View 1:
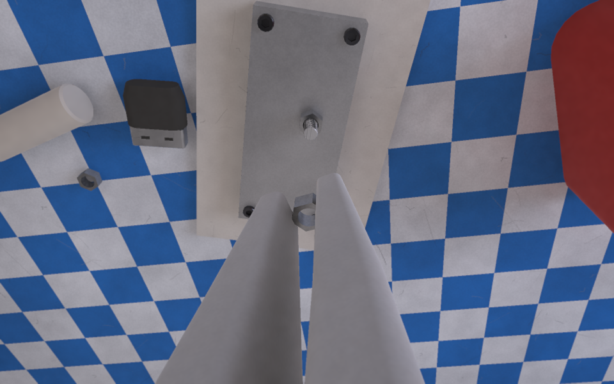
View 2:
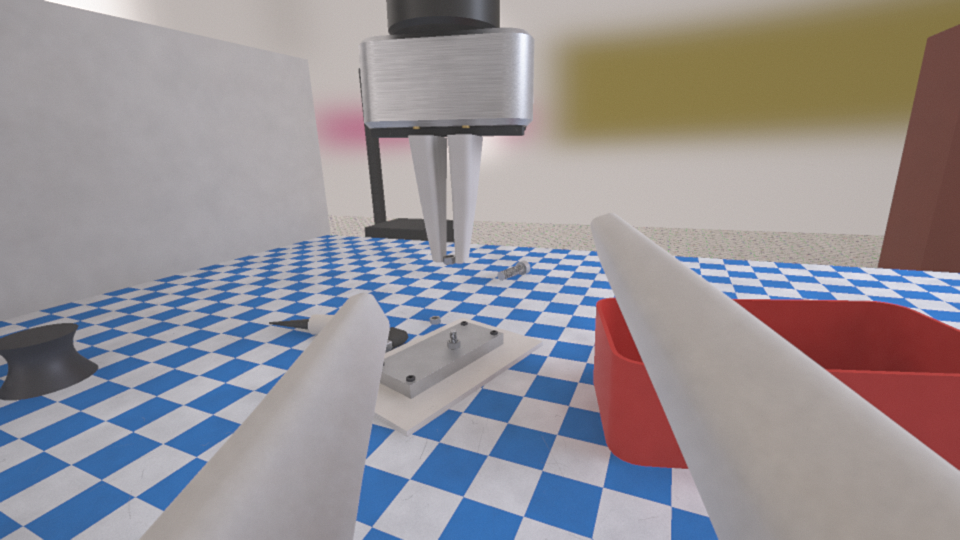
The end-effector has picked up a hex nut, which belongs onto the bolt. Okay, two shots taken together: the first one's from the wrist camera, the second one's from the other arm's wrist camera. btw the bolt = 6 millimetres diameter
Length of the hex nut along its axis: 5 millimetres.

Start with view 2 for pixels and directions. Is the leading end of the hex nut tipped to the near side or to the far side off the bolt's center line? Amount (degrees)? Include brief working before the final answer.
If it were straight, the hex nut would be seen about 75° from end-on
It's seen about 74° from end-on
Its tail end leans 75 - 74 = 1° to the near side, so its leading end points to the far side
Final answer: far side, 1°
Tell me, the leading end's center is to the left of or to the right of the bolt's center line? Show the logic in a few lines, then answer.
Leading end at (450, 262), bolt at (452, 330)
Gap along the axis ≈ 54.5 mm
Pushed straight on, it lands at (454, 329)
Its miss has a component of 1.4 px right
Scale that way ≈ 1.28 px/mm
Offset = 1.4 / 1.28 = 1.1 mm
Final answer: right
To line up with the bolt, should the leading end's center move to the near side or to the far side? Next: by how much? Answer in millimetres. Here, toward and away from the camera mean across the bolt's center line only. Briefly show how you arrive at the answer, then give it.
View 2: leading end at (450, 262), bolt at (452, 330)
View 1: leading end at (309, 206), bolt at (310, 134)
Let g be the gap along the axis, d the offset away from view 2's camera, and s the offset to the right in view 2
s ≈ 1.1 mm
In view 2 it looks 50.2 mm out along the axis: 0.91 g + 0.4 d = 50.2
In view 1 it looks 21.7 mm out along the axis: 0.42 g - 0.72 d - 0.55 s = 21.7
Solving: g = 54.7 mm, d = 1.0 mm
Final answer: near side, 1.0 mm
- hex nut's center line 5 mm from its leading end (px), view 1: (309, 217)
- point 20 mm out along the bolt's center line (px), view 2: (451, 306)
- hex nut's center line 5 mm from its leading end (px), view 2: (449, 256)
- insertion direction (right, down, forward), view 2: [0.04, 0.96, 0.26]
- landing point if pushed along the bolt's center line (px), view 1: (311, 130)
